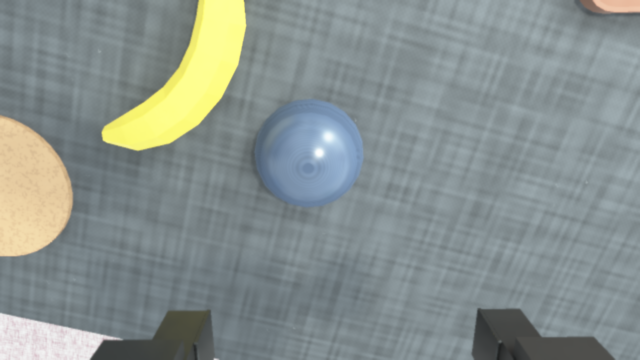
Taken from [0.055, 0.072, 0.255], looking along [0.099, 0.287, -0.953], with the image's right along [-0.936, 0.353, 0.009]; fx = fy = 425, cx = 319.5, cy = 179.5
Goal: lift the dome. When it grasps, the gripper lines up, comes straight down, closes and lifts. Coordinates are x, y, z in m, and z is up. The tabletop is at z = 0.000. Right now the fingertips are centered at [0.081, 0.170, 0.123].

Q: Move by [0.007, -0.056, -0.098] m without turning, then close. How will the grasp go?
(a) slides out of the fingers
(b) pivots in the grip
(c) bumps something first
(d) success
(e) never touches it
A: a

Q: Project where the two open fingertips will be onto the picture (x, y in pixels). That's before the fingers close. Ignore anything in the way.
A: [199, 141] and [373, 141]
